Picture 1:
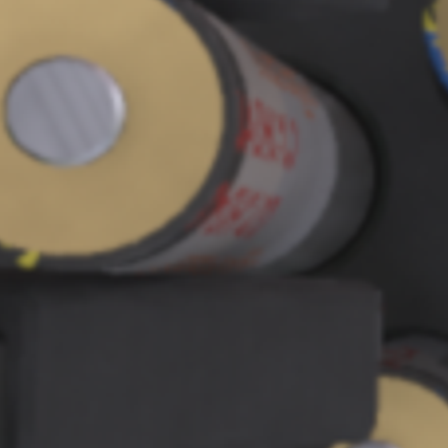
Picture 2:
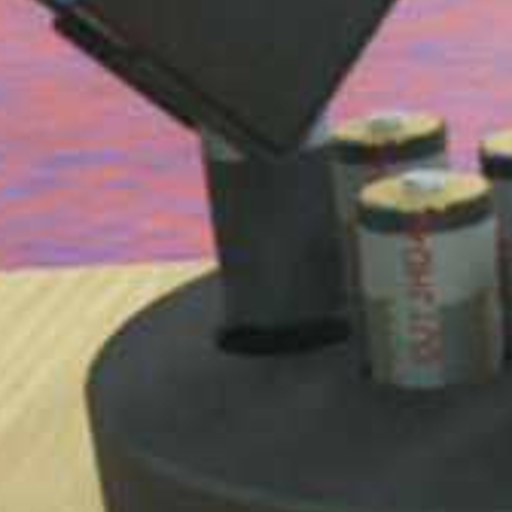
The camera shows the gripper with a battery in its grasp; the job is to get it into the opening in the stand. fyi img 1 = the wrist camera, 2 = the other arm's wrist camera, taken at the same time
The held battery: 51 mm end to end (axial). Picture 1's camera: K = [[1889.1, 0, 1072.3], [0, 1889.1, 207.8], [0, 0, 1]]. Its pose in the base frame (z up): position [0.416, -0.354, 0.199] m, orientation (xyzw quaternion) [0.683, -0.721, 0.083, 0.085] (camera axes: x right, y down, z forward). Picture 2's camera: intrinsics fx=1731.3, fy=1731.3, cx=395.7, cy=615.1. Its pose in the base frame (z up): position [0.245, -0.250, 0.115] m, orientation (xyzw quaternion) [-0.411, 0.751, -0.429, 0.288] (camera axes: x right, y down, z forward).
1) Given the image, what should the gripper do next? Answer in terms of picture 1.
Tilt the battery's tail end 2° down in the image, pivoting on its leading end. Shift the battery 0.001 m left. Then guide it straight in.
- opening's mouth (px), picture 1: [264, 173]
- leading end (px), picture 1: [267, 176]
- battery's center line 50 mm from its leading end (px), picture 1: [69, 112]
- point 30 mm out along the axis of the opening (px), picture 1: [169, 162]
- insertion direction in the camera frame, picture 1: [-0.24, 0.00, 0.97]
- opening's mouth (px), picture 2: [283, 330]
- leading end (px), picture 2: [286, 309]
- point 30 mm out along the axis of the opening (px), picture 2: [252, 61]
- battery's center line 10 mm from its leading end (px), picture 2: [275, 223]
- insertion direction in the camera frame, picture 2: [0.08, 0.88, 0.47]
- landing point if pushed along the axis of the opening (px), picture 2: [289, 330]
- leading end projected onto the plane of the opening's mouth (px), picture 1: [273, 177]
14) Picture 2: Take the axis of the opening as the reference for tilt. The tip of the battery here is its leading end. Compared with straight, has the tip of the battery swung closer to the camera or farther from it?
closer
